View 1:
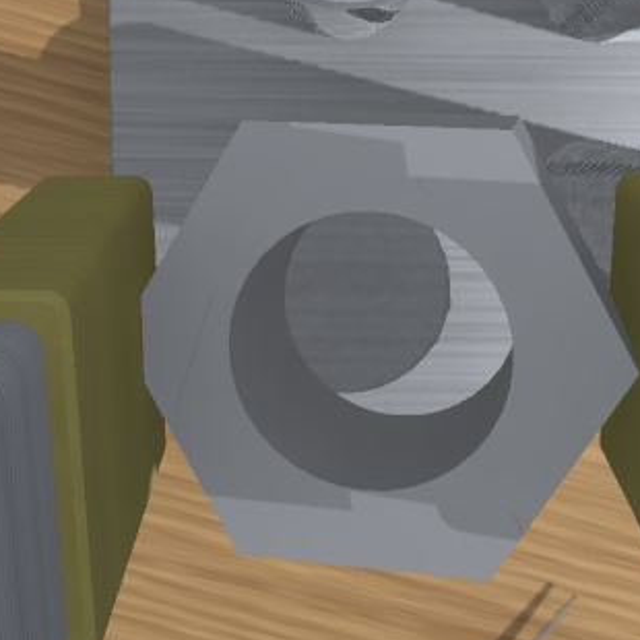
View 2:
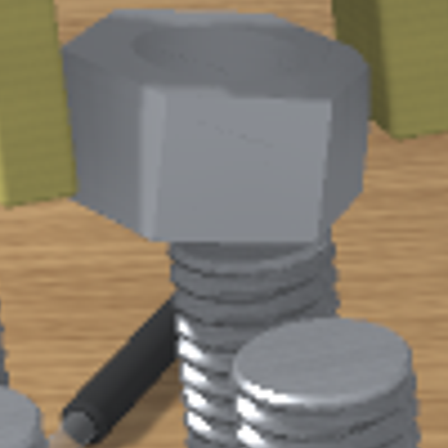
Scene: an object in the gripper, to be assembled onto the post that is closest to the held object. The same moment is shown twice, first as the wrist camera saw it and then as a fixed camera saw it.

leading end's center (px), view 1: (400,301)
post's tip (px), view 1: (344,292)
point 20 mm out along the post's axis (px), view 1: (345,345)
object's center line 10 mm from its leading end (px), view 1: (382,329)
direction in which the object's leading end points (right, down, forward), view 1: [0.19, -0.16, 0.97]
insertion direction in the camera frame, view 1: [0.00, -0.14, 0.99]
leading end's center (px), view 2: (206,192)
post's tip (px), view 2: (249,229)
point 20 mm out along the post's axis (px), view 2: (235,70)
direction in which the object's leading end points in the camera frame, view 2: [-0.12, 0.95, 0.30]
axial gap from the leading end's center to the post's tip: 5.7 mm
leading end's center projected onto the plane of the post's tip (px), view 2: (211,237)
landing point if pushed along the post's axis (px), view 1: (396,288)

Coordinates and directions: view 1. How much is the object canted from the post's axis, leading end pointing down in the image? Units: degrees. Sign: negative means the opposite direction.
-1

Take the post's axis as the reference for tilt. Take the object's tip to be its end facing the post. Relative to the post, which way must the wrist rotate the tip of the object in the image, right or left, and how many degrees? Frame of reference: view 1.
Left, 11 degrees

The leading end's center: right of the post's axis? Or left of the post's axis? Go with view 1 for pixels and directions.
right
